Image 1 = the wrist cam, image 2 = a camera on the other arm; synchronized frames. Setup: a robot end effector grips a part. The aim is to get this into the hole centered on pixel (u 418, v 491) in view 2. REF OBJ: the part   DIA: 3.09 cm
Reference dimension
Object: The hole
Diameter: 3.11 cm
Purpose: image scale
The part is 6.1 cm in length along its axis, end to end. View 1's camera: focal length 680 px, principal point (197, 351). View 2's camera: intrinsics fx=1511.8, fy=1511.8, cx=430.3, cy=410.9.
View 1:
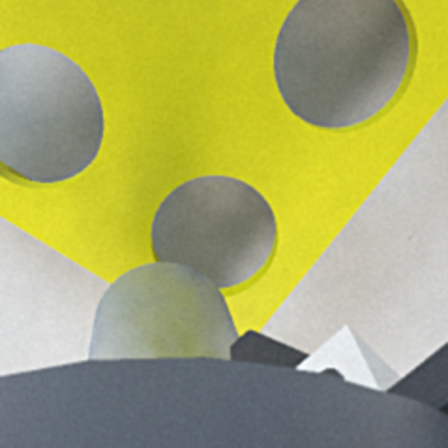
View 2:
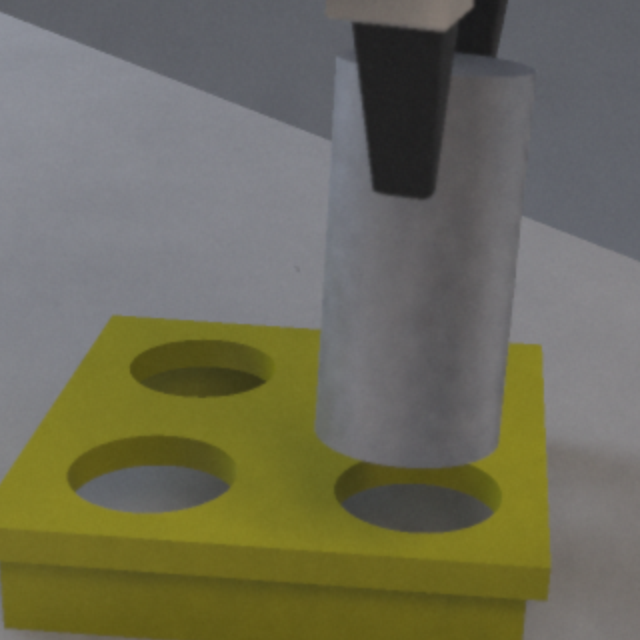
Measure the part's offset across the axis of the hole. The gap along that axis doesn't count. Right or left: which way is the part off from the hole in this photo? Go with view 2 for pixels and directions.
It's off to the left.
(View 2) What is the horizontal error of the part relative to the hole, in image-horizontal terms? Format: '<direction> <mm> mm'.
left 3 mm
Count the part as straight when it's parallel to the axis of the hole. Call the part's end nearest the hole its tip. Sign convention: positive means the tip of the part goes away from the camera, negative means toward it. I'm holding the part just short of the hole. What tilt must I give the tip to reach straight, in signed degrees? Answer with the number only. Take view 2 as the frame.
5
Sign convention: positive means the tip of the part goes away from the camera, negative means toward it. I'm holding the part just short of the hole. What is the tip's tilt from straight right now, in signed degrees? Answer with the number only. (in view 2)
-5
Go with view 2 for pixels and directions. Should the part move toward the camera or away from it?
away
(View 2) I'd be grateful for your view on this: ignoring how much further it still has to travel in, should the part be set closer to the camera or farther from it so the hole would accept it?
farther
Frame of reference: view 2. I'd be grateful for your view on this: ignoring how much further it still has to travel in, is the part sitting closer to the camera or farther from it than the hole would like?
closer
